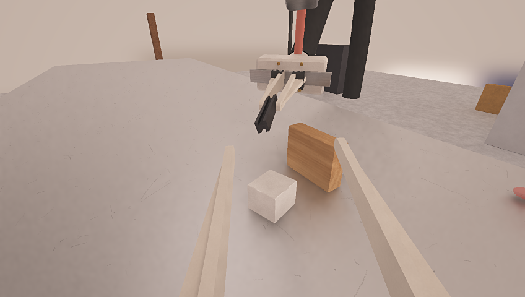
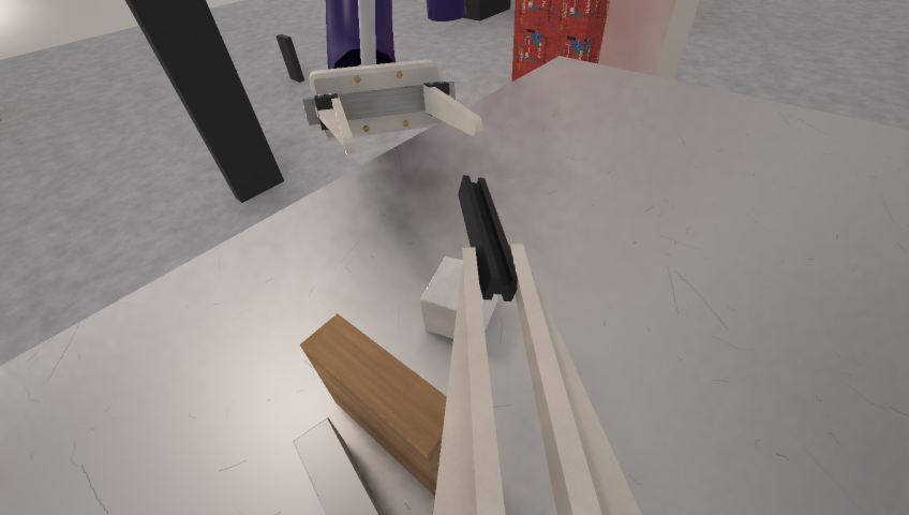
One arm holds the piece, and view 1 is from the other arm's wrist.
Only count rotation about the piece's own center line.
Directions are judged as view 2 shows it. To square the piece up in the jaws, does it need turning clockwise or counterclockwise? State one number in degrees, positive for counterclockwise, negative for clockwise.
17
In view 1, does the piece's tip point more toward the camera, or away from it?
toward
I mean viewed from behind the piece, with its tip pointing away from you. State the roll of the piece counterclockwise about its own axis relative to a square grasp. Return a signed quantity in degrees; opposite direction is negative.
-17
